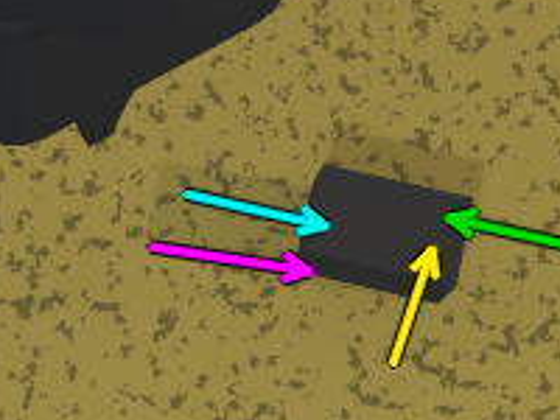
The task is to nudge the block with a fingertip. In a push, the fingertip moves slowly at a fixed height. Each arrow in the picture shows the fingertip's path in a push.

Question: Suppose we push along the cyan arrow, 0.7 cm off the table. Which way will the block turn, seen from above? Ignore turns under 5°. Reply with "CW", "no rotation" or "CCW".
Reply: no rotation
